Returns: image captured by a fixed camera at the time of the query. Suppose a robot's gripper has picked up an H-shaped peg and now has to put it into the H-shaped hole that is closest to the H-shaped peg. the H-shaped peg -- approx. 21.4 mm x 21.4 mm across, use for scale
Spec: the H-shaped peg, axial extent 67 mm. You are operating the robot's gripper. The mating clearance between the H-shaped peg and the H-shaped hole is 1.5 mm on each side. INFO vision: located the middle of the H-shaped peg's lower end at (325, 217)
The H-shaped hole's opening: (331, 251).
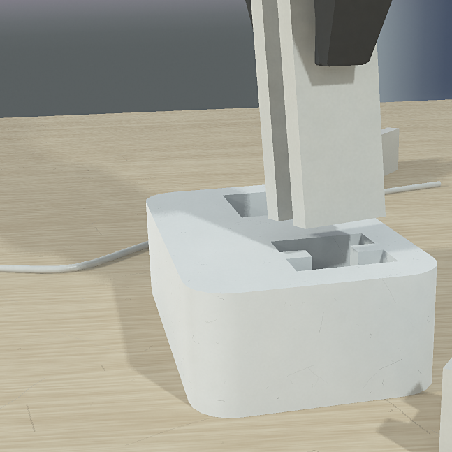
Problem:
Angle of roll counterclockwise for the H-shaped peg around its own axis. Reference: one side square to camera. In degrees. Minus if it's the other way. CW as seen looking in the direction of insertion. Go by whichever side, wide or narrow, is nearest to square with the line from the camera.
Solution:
27

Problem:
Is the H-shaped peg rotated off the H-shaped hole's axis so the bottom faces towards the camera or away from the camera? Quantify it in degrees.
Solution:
6 degrees towards

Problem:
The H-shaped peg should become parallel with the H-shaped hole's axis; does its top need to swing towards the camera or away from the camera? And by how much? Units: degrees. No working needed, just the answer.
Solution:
6 degrees towards

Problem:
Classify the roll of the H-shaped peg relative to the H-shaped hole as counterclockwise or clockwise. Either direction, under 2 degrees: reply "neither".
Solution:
counterclockwise

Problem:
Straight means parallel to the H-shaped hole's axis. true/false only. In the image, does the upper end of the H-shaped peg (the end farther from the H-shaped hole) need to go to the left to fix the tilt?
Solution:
false

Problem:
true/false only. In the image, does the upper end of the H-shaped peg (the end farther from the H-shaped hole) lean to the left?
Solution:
true

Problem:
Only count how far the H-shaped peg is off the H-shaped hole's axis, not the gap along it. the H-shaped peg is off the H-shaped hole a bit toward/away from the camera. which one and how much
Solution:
away, 6 mm
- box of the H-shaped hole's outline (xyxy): [274, 234, 393, 270]
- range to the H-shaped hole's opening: 20.3 cm
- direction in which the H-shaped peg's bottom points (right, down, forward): [0.09, 0.98, 0.19]
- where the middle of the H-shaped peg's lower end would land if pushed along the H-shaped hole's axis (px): (325, 243)
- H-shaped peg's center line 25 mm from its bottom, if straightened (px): (325, 116)
